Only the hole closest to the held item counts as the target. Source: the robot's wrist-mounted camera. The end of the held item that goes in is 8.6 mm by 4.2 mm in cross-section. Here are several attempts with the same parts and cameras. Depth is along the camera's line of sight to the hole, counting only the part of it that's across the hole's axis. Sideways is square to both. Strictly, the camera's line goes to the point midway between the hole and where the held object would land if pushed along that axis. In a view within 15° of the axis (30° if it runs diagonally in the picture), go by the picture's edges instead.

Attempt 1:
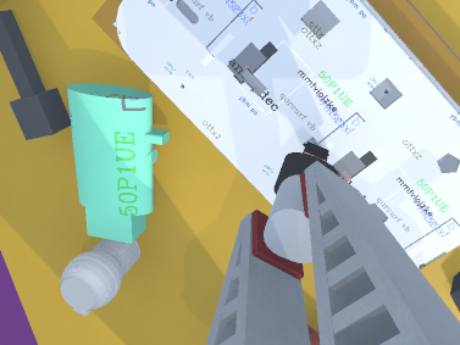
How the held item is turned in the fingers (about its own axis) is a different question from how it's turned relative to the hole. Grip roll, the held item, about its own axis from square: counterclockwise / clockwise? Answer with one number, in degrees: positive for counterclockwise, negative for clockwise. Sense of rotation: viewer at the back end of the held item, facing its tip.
24

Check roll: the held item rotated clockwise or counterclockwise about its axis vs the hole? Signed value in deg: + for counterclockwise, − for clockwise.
24

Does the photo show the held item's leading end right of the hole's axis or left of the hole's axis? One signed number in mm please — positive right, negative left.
0.1

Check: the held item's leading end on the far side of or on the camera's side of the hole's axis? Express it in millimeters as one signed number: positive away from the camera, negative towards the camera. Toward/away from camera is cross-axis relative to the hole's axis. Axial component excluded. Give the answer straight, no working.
-0.1
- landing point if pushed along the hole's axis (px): [316, 149]

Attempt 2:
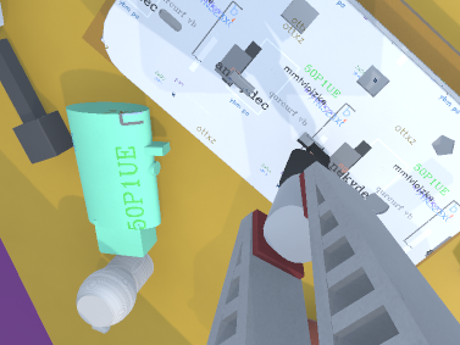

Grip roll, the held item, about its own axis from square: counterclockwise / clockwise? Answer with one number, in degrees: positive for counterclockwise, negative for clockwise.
4

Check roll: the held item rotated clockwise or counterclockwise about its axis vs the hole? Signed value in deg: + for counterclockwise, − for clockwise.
-2

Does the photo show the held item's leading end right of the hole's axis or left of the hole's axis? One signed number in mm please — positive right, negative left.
4.0

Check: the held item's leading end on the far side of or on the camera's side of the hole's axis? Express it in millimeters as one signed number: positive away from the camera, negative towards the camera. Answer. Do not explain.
1.5
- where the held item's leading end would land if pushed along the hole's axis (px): [318, 152]

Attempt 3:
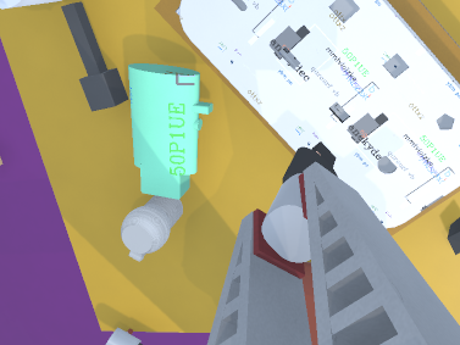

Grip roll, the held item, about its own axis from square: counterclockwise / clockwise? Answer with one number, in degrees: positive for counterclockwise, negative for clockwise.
0

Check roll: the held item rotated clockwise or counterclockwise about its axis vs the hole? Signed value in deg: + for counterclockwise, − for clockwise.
0

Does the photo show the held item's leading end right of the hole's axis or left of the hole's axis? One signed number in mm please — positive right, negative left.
0.0

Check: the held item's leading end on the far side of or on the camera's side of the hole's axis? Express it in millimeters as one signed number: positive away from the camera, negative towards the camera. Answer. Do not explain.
0.0
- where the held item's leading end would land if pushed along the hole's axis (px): [339, 112]

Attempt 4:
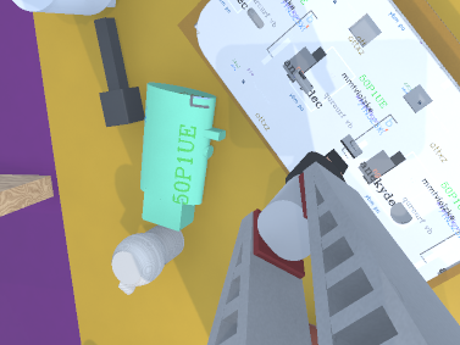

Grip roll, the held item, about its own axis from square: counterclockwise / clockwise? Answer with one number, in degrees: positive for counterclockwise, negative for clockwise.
0

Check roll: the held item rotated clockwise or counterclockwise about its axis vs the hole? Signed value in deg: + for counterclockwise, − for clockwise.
2

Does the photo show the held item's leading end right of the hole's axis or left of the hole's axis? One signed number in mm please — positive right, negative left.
0.0

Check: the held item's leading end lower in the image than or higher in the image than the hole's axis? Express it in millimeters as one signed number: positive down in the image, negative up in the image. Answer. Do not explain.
0.0
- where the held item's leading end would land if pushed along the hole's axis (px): [351, 146]

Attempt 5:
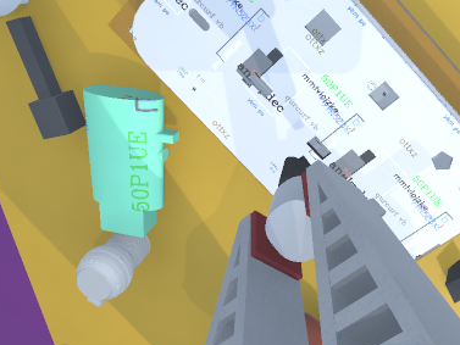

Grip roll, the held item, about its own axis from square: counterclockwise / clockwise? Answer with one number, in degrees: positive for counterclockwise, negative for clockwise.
-6

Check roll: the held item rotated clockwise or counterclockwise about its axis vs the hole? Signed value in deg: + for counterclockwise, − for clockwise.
-6

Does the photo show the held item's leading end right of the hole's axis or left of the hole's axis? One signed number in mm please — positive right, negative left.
-1.8

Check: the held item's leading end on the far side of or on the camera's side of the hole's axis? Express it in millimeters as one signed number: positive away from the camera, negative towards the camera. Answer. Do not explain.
3.3
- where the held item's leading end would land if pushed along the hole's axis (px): [311, 153]

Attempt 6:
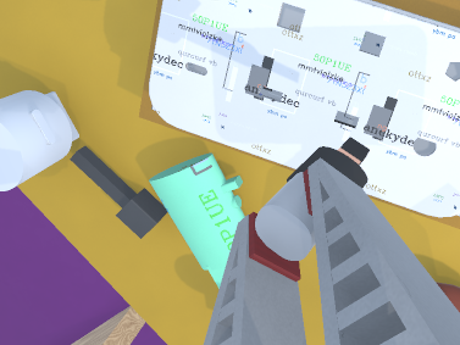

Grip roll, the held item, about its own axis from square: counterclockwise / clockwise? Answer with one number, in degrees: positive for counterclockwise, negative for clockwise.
21

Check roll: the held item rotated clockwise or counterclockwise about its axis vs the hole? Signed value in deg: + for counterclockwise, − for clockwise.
-9

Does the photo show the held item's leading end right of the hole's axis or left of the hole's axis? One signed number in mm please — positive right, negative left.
7.0

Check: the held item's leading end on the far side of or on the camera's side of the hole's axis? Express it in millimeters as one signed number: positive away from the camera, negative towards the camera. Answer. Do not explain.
-1.6
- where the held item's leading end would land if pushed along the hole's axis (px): [363, 120]
